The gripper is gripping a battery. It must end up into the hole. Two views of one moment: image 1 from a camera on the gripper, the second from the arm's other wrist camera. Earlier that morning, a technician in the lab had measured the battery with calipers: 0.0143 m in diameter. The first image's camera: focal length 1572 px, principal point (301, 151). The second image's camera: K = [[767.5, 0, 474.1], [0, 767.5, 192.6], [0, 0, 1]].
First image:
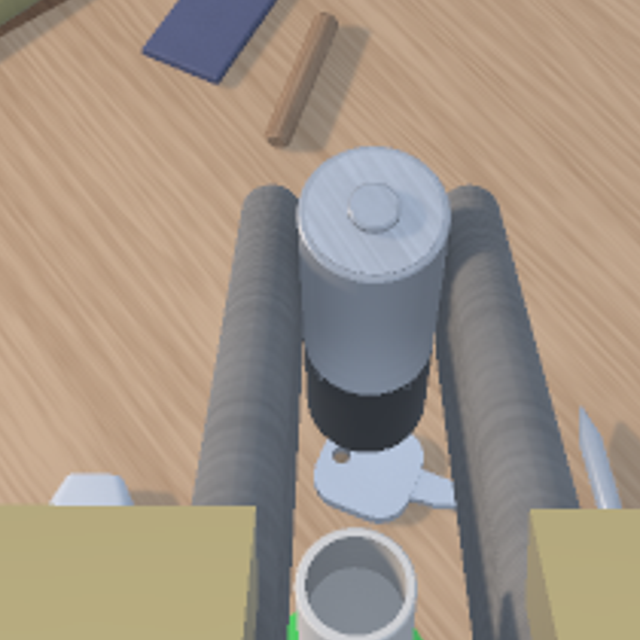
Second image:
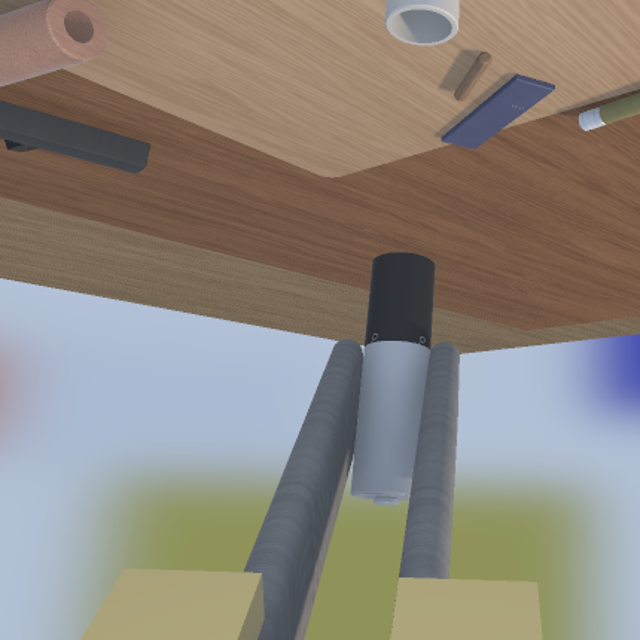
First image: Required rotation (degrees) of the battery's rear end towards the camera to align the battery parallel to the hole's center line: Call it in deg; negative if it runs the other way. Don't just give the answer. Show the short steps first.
Leading end at (366, 396)
50 mm back along its center line: (374, 211)
If it were straight, that would be at (371, 159)
The difference has a component of 49.3 px closer to the camera
At about 8.83 px/mm, that's 49.3 / 8.83 = 5.6 mm
Its rear end leans asin(5.6 / 50) = 6° that way, so its leading end points farther from the camera
=> -6
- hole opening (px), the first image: (355, 585)
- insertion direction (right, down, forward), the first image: [0.02, 0.58, 0.82]
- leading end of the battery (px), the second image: (404, 263)
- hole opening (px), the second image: (421, 26)
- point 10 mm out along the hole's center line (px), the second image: (419, 61)
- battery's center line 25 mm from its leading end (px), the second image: (395, 372)
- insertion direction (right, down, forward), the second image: [0.03, -0.94, 0.35]
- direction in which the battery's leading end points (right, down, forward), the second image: [0.03, -0.89, 0.45]
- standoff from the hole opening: 62.1 mm
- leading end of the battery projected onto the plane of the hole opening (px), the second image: (418, 28)
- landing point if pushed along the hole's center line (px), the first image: (362, 578)
